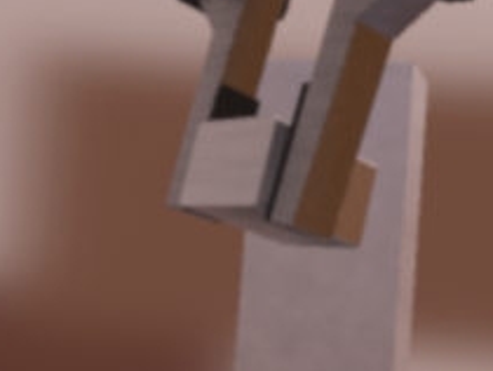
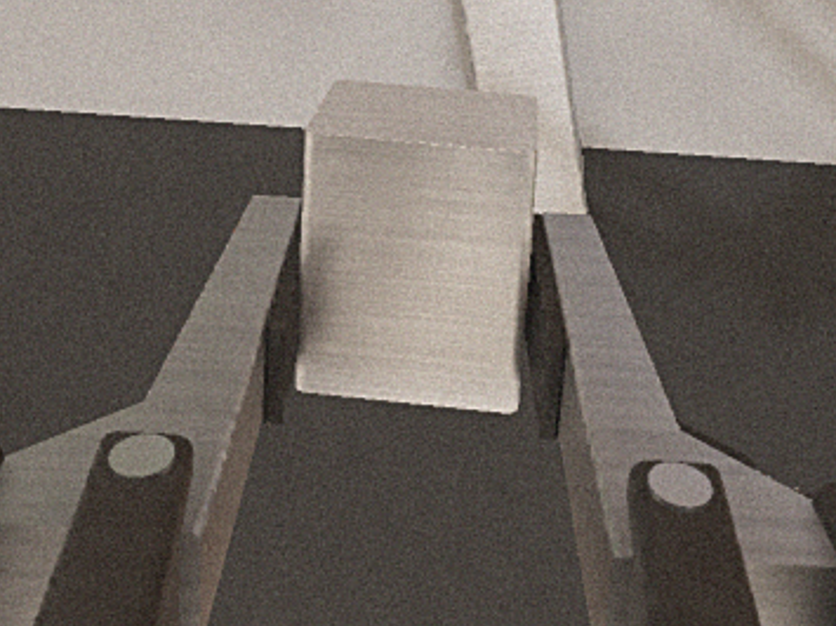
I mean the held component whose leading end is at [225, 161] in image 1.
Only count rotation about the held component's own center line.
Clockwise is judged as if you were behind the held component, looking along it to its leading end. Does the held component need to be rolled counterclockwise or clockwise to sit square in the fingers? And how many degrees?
4.9° counterclockwise
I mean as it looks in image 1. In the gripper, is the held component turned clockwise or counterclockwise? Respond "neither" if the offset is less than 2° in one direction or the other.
counterclockwise
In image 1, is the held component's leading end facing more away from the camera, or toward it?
toward
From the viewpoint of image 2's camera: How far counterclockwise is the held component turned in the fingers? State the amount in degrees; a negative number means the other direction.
-4.9
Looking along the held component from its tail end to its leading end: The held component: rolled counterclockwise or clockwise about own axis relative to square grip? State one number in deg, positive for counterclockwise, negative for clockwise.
-4.9
